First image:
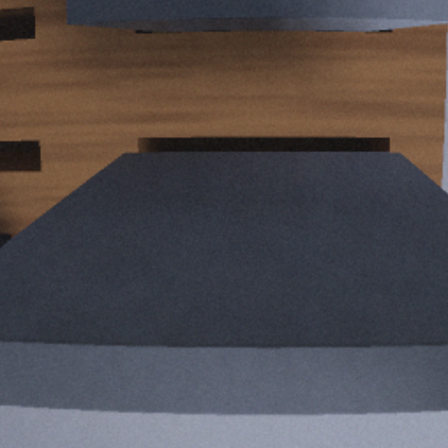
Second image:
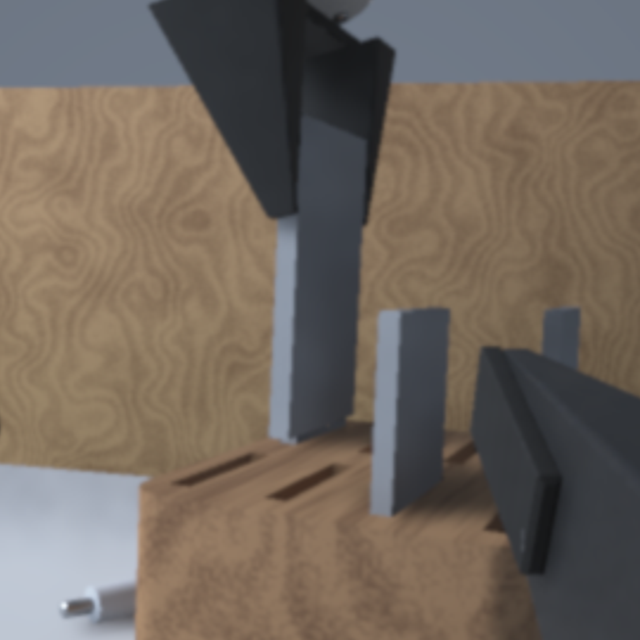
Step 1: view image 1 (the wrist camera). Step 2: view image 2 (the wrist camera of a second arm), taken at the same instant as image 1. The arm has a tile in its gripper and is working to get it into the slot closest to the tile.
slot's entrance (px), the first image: (263, 153)
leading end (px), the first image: (261, 165)
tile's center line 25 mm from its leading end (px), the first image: (259, 191)
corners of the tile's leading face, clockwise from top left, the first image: (124, 152), (399, 152), (398, 180), (126, 181)
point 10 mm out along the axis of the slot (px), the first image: (262, 160)
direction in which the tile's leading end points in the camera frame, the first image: [0.00, -0.25, 0.97]
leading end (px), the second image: (315, 425)
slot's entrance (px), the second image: (312, 480)
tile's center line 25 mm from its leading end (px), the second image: (318, 345)
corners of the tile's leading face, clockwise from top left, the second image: (269, 438), (337, 413), (354, 415), (288, 440)
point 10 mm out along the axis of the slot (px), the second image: (313, 448)
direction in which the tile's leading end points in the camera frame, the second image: [-0.04, 1.00, 0.07]
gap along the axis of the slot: 1.71 cm
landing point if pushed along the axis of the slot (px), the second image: (313, 480)
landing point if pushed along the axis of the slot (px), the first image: (263, 152)
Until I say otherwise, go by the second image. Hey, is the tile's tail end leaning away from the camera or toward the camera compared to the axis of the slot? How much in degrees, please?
0°
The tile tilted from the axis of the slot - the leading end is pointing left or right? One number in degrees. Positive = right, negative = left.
0
